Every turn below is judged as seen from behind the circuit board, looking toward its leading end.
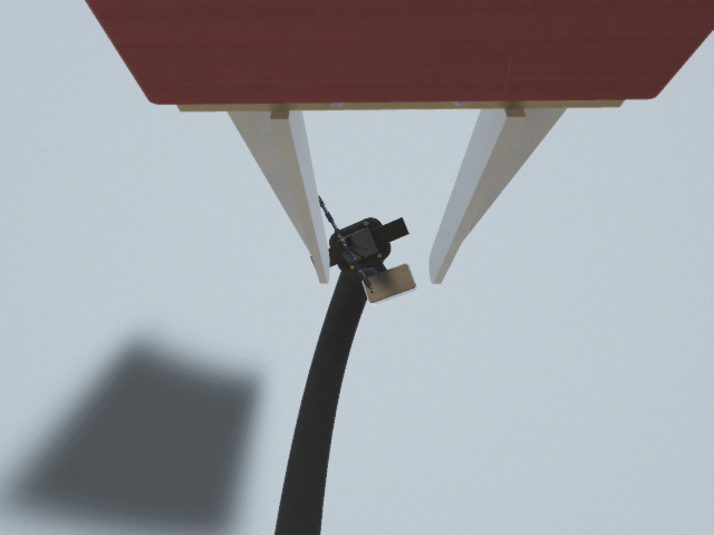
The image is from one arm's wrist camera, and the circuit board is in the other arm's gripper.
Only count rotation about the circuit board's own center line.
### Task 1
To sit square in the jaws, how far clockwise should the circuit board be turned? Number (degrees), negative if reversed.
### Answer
-7
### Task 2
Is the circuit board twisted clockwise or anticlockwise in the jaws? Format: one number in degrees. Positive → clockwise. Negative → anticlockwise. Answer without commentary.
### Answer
7
